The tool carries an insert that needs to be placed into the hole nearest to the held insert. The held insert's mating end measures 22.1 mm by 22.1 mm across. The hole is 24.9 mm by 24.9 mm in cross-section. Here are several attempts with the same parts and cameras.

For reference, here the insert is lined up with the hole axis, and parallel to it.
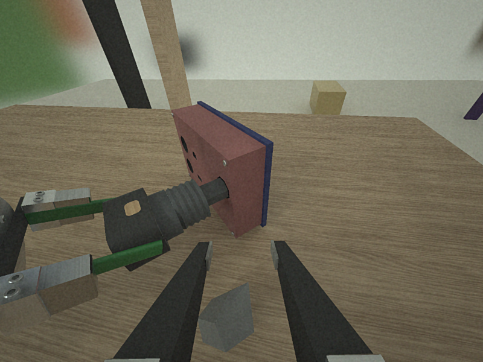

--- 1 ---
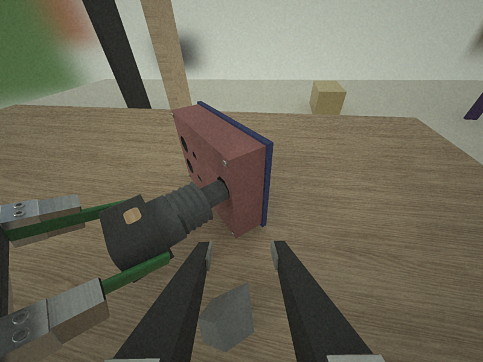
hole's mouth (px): [223, 187]

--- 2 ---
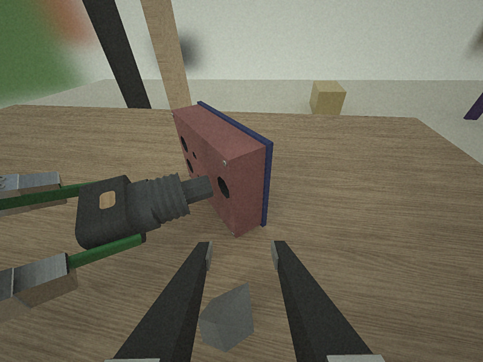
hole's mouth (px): [223, 187]

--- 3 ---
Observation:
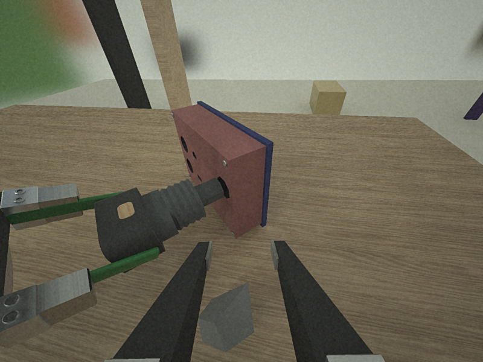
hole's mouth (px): [223, 187]
